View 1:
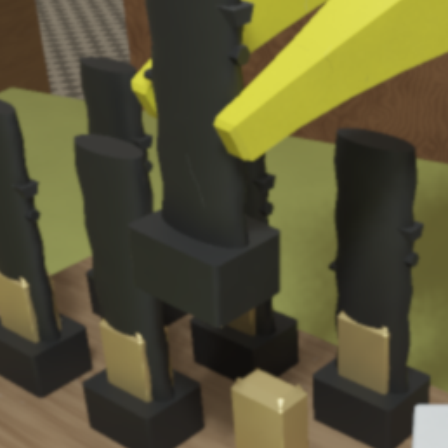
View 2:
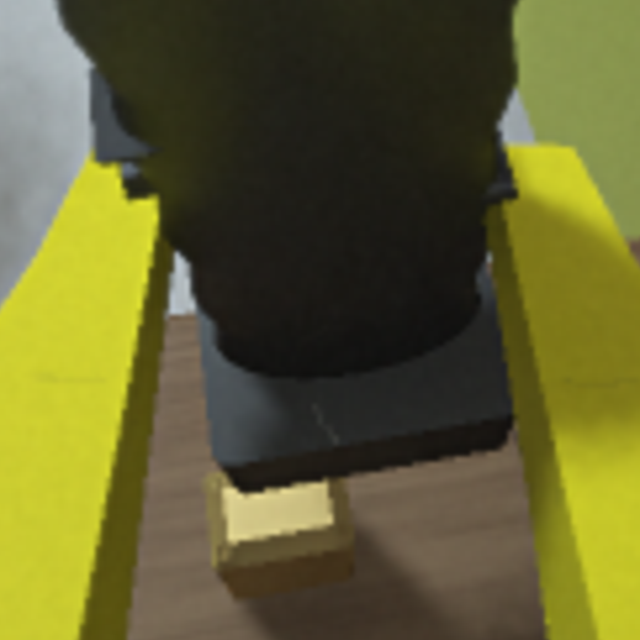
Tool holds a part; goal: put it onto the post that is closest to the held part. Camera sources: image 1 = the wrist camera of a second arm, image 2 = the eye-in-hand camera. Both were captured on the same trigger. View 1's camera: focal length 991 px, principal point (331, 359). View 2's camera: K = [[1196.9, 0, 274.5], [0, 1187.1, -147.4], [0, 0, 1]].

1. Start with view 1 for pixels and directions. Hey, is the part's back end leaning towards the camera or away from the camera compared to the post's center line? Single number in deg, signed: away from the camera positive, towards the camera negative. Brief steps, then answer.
Bottom at (207, 288)
50 mm back along its center line: (194, 38)
If it were straight, that would be at (184, 36)
The difference has a component of 2.6 px towards the camera
At about 1.66 px/mm, that's 2.6 / 1.66 = 1.6 mm
Its back end leans asin(1.6 / 50) = 2° that way, so its bottom points away from the camera
=> -2
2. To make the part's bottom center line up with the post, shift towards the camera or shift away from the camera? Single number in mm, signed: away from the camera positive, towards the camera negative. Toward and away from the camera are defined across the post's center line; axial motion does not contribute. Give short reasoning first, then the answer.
Bottom at (207, 288), post at (268, 383)
Gap along the axis ≈ 23.2 mm
Pushed straight on, it lands at (215, 383)
Its miss has a component of 3.8 px away from the camera
Scale that way ≈ 2.69 px/mm
Offset = 3.8 / 2.69 = 1.4 mm
=> -1.4
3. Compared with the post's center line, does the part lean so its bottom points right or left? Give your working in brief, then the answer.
Bottom at (207, 288)
50 mm back along its center line: (194, 38)
If it were straight, that would be at (184, 36)
The difference has a component of 9.9 px right
At about 5.84 px/mm, that's 9.9 / 5.84 = 1.7 mm
Its back end leans asin(1.7 / 50) = 2° that way, so its bottom points left
=> Left
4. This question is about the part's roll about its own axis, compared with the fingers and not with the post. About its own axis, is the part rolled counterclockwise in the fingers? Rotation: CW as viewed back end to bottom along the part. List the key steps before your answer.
Across its bottom, its midline runs from (173, 307) to (239, 271)
Square in the fingers, that would run from (168, 304) to (244, 273)
So it's rolled about 9° counterclockwise
=> Yes
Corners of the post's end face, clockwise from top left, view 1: (234, 380), (257, 365), (303, 386), (280, 402)
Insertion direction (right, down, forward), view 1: [0.01, 0.83, 0.56]
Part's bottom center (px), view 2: (353, 360)
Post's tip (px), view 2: (277, 506)
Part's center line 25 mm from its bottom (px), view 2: (341, 273)
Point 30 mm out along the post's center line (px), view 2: (262, 444)
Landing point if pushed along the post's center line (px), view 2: (351, 419)
